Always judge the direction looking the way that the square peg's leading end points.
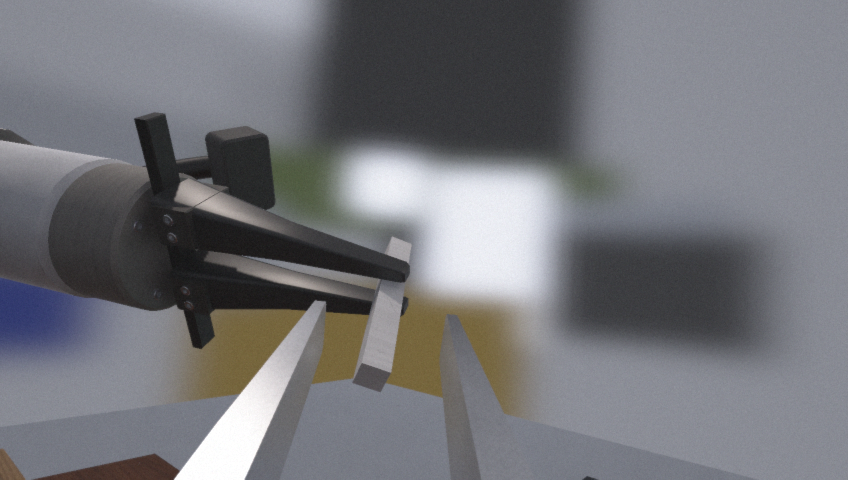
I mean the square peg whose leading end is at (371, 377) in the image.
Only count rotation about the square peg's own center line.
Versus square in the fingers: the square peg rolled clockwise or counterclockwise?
Counterclockwise
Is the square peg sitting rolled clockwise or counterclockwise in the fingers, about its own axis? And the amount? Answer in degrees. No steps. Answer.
Counterclockwise, 20 degrees
